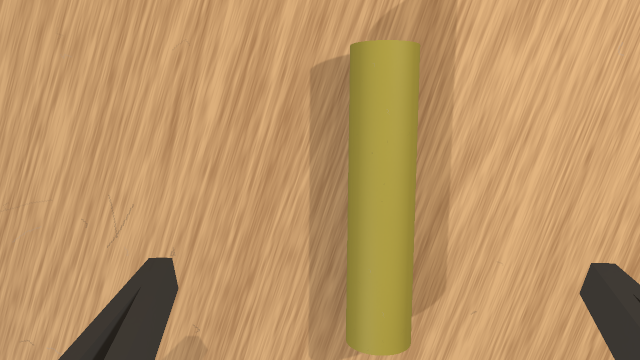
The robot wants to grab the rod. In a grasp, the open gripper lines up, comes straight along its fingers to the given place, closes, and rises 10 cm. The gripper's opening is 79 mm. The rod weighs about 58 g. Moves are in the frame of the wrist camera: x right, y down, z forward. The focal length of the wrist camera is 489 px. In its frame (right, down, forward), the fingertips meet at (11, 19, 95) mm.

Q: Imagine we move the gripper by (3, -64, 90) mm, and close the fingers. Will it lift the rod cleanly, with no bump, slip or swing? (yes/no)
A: yes

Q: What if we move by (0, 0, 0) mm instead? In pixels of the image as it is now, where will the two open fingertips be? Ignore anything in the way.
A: (175, 273) and (585, 278)
